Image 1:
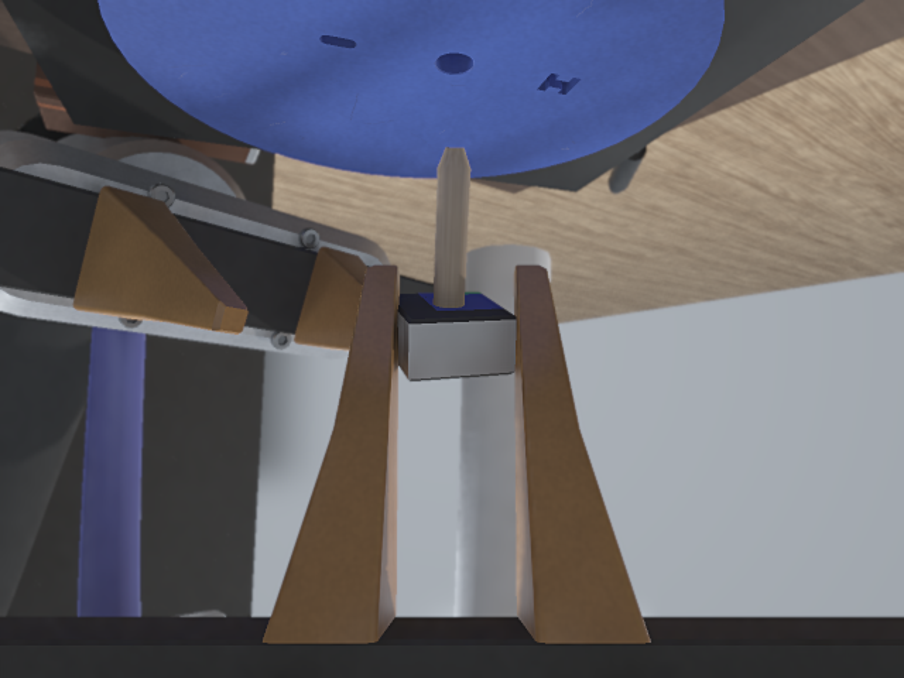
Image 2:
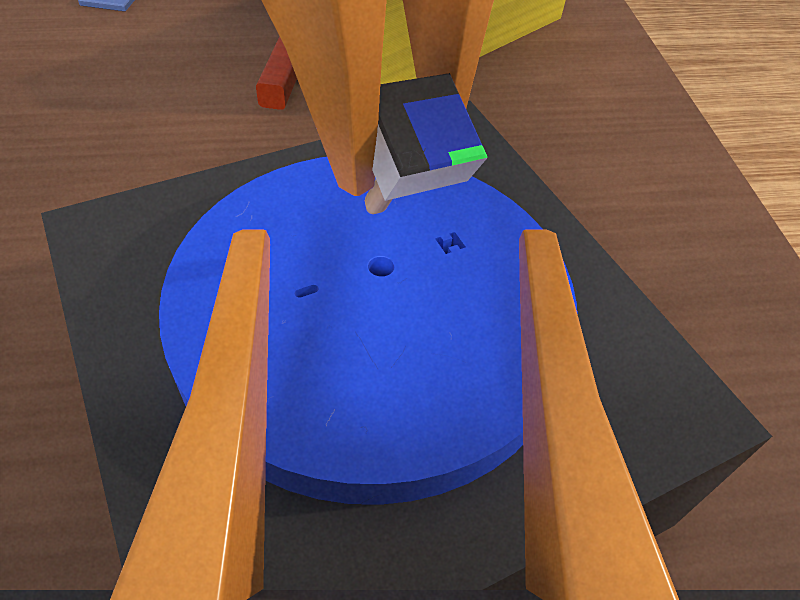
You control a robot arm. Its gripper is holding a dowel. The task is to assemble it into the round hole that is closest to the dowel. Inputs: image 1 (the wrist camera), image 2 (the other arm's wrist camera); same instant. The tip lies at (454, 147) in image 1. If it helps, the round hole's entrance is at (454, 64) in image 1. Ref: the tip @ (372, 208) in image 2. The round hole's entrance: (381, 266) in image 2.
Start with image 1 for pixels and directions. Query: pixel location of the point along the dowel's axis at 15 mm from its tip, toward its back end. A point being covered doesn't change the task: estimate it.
(450, 259)
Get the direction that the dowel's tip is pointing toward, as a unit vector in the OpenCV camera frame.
[0.04, -0.96, -0.29]
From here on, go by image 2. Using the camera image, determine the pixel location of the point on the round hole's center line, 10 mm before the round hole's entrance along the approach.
(382, 231)
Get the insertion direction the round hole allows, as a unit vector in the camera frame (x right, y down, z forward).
[-0.05, 0.62, 0.79]
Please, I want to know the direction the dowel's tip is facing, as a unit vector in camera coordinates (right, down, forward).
[-0.30, 0.31, 0.90]
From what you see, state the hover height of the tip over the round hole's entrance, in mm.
13.7
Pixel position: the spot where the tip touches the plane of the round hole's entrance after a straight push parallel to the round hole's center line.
(370, 256)
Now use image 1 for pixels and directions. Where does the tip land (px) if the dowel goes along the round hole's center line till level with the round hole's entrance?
(456, 51)
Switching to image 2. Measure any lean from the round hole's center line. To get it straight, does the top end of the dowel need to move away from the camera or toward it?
Away
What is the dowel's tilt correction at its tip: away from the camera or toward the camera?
The tip needs 18.7° toward the camera.
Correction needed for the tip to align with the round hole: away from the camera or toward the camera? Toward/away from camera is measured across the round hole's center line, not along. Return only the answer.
Toward
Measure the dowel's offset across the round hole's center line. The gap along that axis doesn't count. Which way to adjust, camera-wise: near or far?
Near.
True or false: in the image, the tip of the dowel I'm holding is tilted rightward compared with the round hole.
False
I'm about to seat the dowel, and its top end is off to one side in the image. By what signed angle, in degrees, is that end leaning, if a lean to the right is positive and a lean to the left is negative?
15.4°
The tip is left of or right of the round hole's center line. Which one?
Left
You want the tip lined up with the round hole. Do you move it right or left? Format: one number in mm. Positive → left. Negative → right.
-2.2
